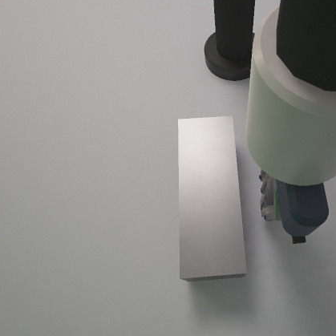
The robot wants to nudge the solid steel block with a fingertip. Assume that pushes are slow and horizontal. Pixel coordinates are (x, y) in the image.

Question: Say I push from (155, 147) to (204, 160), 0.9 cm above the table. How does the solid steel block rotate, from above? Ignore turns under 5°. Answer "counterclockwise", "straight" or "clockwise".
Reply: clockwise
